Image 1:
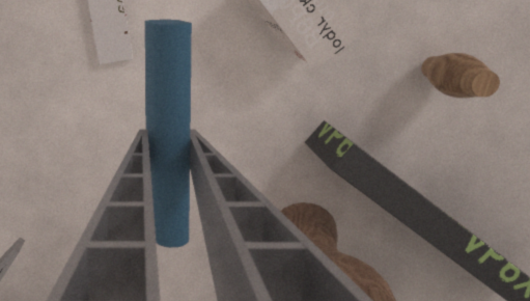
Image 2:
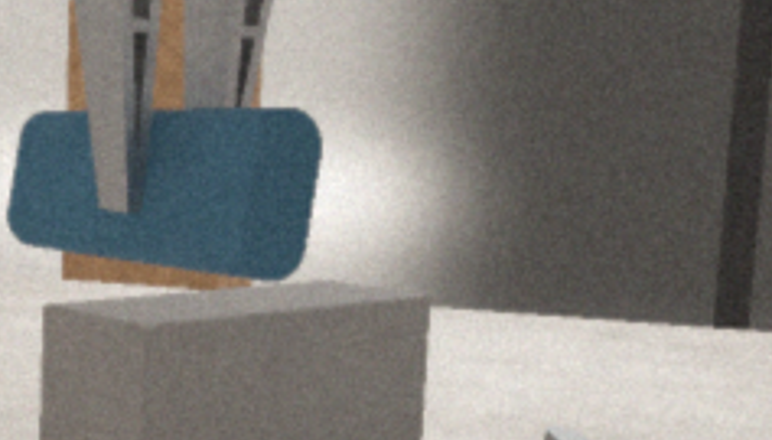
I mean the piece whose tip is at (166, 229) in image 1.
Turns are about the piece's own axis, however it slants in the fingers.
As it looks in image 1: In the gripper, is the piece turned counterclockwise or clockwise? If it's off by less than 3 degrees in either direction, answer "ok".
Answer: Counterclockwise
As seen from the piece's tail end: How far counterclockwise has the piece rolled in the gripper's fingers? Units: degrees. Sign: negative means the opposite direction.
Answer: 10
